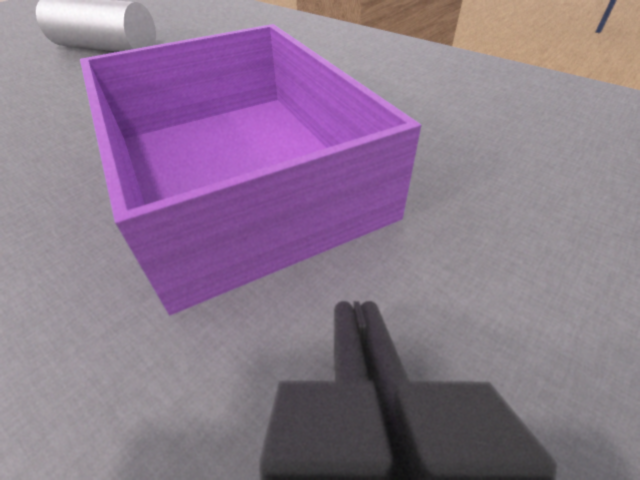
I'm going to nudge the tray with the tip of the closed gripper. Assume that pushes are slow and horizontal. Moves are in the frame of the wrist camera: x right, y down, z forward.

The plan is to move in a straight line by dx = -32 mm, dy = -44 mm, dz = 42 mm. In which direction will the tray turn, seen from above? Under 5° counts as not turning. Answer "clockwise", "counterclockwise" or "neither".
neither

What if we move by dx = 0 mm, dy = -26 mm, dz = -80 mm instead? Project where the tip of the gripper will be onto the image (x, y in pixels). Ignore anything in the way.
(414, 288)

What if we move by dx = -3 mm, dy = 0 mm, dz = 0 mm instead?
(347, 333)
